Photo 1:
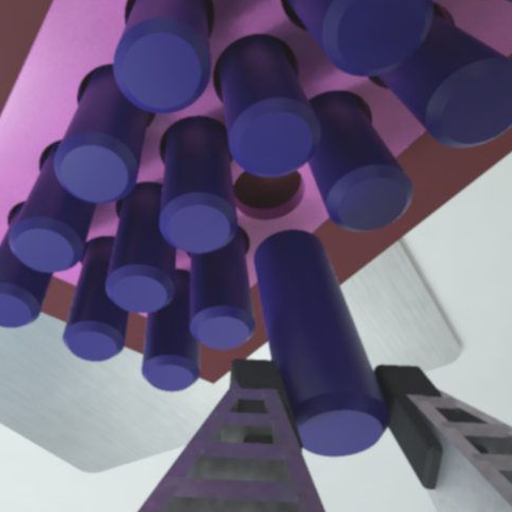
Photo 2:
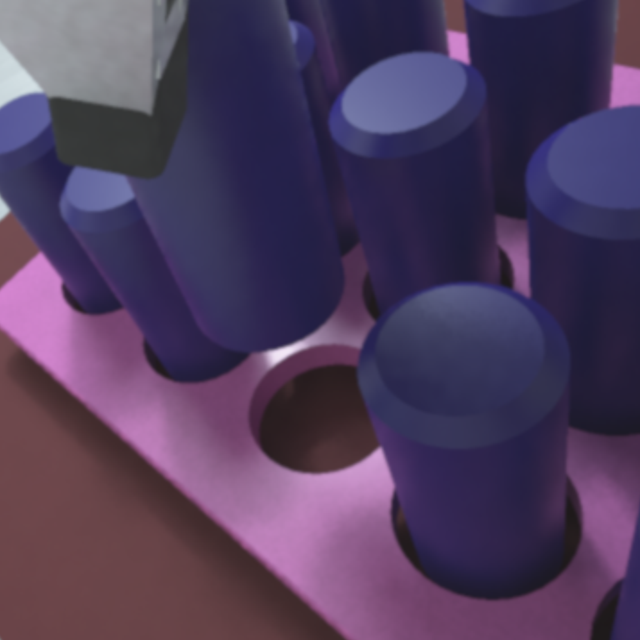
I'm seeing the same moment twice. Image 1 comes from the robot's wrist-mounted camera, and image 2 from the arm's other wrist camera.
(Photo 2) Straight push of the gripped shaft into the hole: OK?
No. Swing the gripped shaft's back end 3° left, pivoting on its tip. Then push it straight in.
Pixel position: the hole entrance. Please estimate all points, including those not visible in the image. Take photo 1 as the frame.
[268, 192]
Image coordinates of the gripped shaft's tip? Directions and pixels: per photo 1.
[288, 252]
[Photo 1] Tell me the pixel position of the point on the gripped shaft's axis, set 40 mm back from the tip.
[326, 390]
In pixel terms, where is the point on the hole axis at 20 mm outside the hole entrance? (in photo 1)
[278, 234]
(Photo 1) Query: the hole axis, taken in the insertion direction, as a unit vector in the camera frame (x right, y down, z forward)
[0.04, -0.58, 0.81]
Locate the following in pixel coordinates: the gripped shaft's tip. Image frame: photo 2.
[270, 299]
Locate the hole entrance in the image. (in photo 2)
[321, 405]
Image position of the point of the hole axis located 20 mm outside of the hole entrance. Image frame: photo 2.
[286, 326]
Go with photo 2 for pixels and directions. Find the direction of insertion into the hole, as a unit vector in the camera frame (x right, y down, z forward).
[0.37, 0.56, 0.74]
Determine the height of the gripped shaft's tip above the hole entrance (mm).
27.6 mm
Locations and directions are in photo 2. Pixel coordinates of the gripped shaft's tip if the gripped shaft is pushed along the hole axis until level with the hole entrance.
[320, 413]
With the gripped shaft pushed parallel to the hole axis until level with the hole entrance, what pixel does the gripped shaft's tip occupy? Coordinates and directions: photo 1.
[272, 191]
